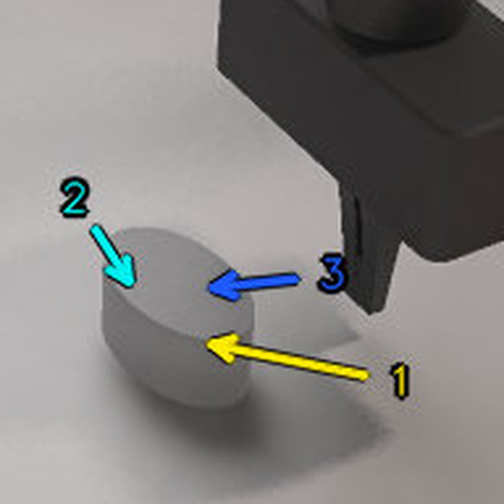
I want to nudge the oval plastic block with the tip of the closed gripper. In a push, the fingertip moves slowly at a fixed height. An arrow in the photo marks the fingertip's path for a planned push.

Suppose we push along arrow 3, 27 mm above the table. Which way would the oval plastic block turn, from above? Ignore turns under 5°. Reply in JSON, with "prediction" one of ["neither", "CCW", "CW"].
{"prediction": "neither"}

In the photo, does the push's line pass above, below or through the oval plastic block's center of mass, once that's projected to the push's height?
Through it

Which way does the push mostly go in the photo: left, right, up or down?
left

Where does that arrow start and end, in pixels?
From (295, 279) to (213, 287)
